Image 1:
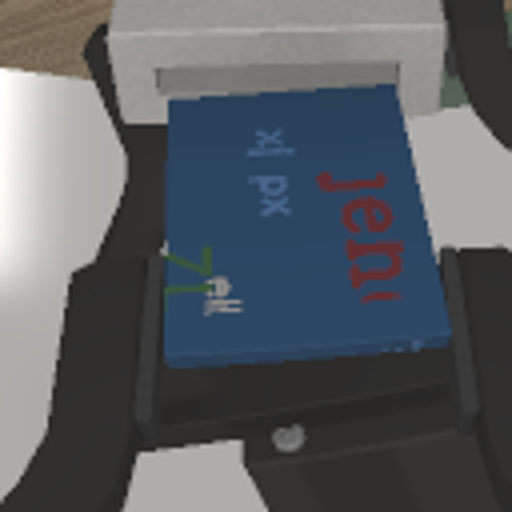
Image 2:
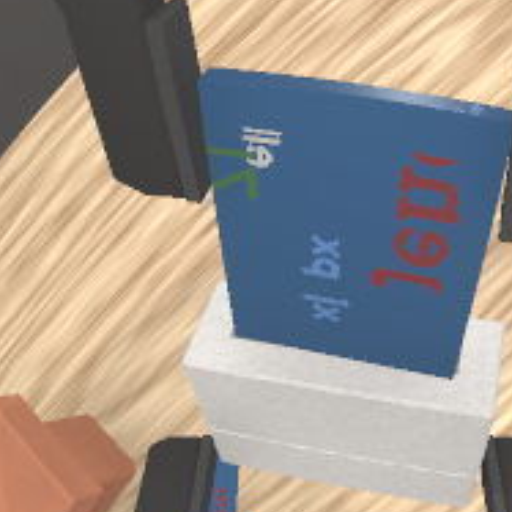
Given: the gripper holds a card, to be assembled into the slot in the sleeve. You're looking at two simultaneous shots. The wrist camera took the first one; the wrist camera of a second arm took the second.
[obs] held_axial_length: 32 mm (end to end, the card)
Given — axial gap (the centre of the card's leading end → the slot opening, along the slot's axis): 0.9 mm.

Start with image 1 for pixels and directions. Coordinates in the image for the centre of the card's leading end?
[282, 97]
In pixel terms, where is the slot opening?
[277, 78]
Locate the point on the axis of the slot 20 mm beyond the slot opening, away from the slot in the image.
[278, 224]
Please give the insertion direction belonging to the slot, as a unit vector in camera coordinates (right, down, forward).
[-0.02, -0.68, 0.73]
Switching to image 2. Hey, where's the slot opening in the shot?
[344, 341]
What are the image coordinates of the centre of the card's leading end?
[344, 351]
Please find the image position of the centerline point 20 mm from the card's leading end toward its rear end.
[349, 210]
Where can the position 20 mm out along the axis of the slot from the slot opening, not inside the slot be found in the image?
[335, 201]
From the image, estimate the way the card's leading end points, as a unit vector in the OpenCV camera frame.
[-0.03, 0.62, 0.79]
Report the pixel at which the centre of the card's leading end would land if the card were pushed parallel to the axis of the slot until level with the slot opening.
[344, 356]
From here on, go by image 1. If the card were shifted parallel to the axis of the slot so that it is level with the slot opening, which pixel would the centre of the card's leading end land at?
[282, 91]
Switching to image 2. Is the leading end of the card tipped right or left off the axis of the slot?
Left
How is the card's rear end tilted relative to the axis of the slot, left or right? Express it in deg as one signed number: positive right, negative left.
4
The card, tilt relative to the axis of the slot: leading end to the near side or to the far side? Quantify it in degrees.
1° to the far side
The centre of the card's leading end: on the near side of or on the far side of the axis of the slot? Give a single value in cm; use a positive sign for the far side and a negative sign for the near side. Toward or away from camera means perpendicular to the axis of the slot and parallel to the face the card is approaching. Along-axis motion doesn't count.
-0.2
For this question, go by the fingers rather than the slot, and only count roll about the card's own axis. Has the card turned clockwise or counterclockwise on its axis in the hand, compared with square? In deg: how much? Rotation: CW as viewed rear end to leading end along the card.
0°
